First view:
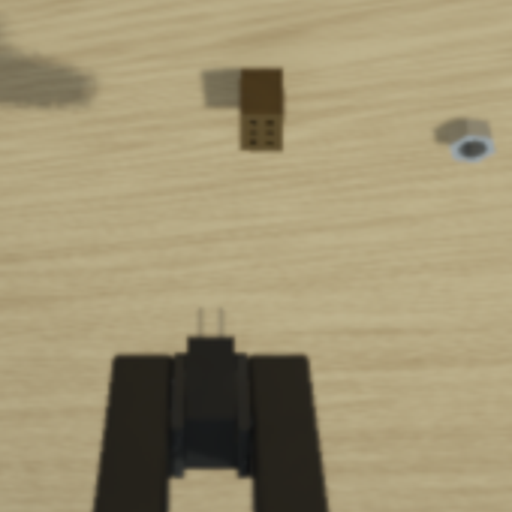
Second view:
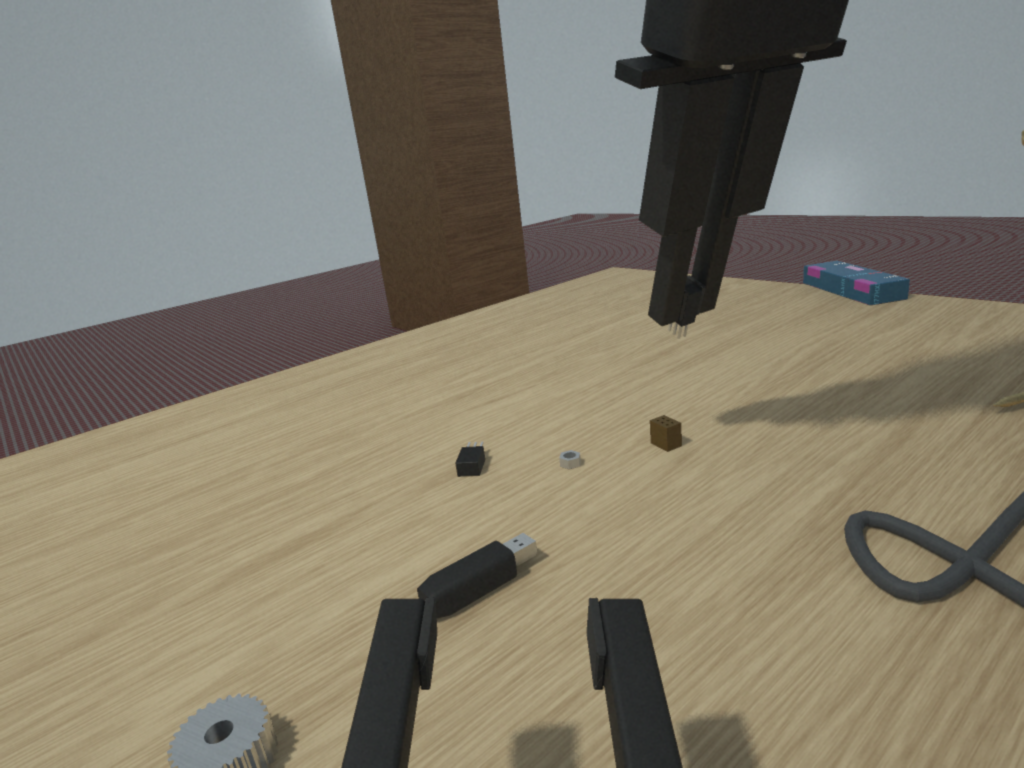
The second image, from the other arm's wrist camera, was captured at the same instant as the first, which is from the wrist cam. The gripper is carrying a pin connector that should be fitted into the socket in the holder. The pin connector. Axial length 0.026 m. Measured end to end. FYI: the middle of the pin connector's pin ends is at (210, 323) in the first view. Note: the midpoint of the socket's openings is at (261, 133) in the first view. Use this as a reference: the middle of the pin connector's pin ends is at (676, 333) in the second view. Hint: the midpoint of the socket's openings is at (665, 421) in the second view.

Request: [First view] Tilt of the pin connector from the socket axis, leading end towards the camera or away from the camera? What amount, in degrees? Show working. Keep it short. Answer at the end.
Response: If it were straight, the pin connector would be seen about 64° from end-on
It's seen about 43° from end-on
Its tail end leans 64 - 43 = 21° towards the camera, so its leading end points away from the camera
Answer: away, 21 degrees
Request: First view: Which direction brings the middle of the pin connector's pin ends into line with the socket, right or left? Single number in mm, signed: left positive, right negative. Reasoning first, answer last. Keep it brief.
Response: Leading end at (210, 323), socket at (261, 133)
Gap along the axis ≈ 44.2 mm
Pushed straight in, it lands at (220, 131)
Its miss has a component of 40.9 px left
Scale that way ≈ 4.67 px/mm
Offset = 40.9 / 4.67 = 8.8 mm
Answer: -8.8
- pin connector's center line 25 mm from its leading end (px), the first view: (210, 438)
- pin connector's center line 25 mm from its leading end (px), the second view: (686, 289)
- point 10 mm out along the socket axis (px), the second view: (664, 403)
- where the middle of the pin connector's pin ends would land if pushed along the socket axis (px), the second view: (679, 416)
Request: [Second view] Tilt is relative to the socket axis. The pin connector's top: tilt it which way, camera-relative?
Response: Away from the camera.
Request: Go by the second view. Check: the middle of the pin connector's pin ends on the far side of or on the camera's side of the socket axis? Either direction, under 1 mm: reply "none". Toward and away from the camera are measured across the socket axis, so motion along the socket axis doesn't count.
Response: far side
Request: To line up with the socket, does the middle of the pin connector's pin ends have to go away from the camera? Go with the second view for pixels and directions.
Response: no
